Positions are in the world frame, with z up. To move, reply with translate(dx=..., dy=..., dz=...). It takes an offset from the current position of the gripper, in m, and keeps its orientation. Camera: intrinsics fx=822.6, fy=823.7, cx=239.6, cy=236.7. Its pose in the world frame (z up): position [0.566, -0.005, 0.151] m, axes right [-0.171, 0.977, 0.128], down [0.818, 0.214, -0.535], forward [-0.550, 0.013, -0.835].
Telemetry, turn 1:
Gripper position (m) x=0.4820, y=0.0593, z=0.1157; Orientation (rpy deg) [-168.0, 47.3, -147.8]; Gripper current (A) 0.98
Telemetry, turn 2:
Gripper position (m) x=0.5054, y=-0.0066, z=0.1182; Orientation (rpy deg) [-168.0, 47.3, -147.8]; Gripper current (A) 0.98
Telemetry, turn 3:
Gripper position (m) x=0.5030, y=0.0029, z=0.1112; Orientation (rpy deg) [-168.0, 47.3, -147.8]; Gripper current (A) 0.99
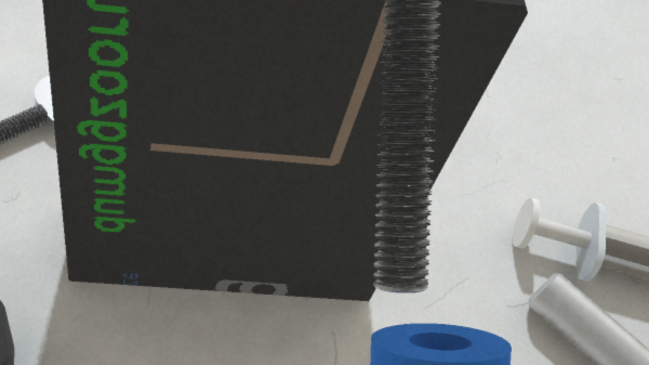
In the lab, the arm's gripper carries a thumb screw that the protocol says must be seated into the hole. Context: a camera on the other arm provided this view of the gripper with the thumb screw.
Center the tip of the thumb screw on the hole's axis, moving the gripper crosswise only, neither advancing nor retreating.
translate(dx=0.0007, dy=0.0033, dz=0.0018)
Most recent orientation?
[-168.0, 47.3, -147.8]
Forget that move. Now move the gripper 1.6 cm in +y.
translate(dx=0.0000, dy=0.0160, dz=0.0000)
